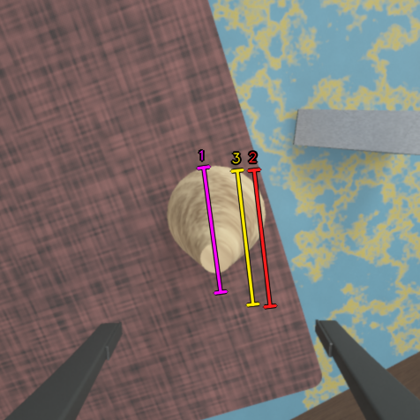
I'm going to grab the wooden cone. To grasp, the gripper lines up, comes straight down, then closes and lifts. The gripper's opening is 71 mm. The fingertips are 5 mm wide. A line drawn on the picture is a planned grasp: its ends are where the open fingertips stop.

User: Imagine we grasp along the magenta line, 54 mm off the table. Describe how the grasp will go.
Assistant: It's held firmly, and lifts cleanly.
